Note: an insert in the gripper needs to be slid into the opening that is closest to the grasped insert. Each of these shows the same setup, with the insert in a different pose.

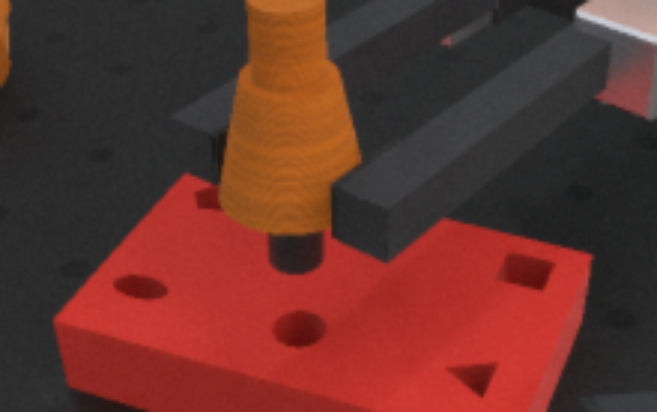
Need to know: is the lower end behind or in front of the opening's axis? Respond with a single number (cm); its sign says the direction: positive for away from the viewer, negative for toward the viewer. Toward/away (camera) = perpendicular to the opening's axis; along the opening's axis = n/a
0.00
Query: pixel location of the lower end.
(296,258)
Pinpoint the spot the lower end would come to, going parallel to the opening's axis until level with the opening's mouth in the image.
(299,328)

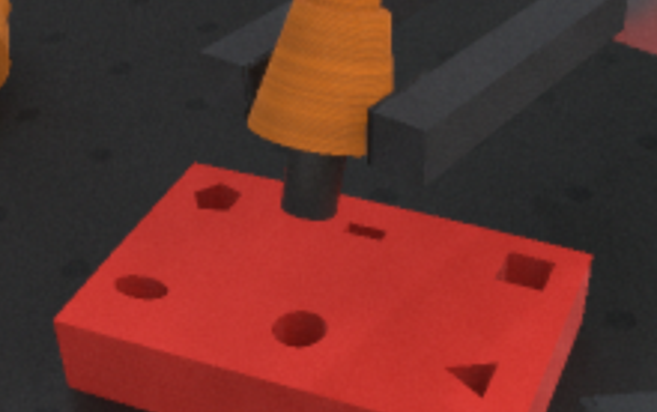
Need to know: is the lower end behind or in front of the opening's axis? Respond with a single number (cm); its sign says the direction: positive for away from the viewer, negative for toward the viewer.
0.32
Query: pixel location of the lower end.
(308,210)
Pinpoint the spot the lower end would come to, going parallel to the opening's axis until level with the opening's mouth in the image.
(311,317)

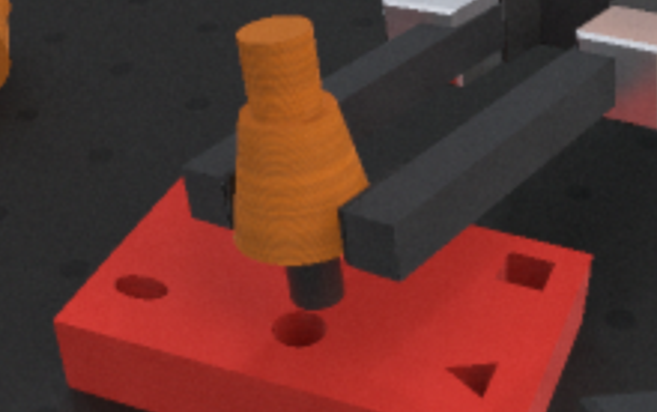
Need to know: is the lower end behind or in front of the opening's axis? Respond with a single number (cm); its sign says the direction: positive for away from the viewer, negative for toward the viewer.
-0.34
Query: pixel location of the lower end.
(318,295)
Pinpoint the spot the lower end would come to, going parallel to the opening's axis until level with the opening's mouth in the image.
(319,339)

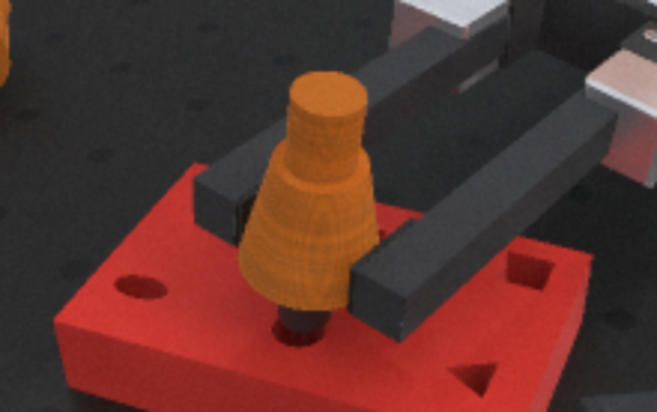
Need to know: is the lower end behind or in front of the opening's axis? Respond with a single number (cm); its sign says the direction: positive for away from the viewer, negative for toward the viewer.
0.10
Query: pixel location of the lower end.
(303,313)
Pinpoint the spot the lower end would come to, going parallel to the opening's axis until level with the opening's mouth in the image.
(304,325)

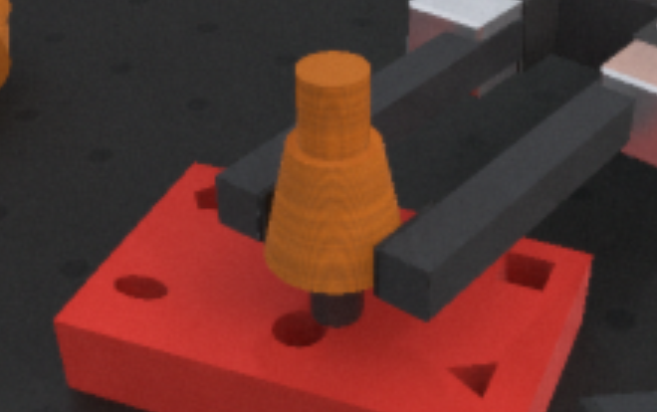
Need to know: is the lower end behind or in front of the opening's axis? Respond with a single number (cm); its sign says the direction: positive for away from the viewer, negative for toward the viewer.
0.11
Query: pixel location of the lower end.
(336,311)
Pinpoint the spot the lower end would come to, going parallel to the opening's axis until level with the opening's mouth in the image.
(336,324)

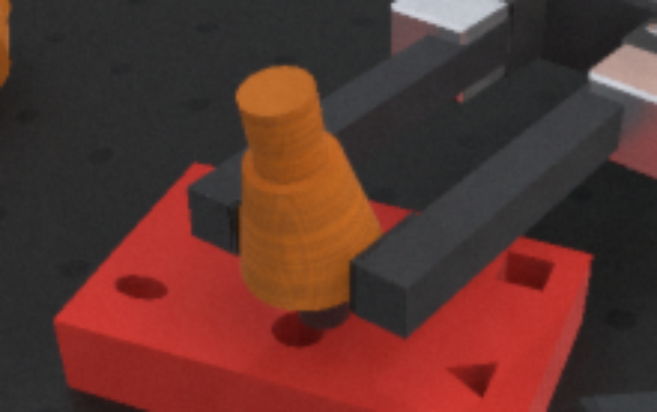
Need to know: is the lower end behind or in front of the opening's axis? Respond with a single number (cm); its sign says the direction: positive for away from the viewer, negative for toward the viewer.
-0.32
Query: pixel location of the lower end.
(325,310)
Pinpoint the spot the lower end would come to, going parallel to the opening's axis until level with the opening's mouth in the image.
(326,338)

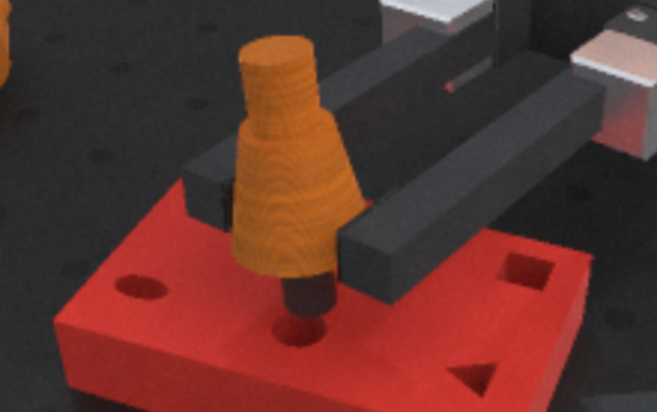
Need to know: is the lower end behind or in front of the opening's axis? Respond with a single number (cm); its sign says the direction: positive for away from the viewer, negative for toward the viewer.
0.13
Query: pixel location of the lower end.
(311,302)
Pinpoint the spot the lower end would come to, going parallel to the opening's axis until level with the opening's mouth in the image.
(312,323)

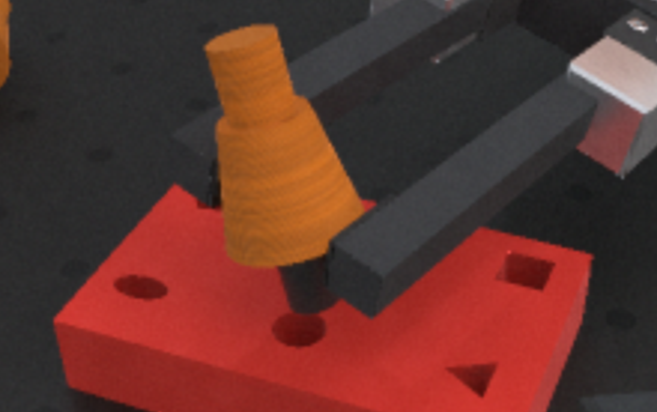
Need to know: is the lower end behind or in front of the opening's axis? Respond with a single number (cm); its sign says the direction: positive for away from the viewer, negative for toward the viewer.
-0.16
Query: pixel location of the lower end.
(315,300)
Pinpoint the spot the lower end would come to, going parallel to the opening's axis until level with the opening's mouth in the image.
(317,333)
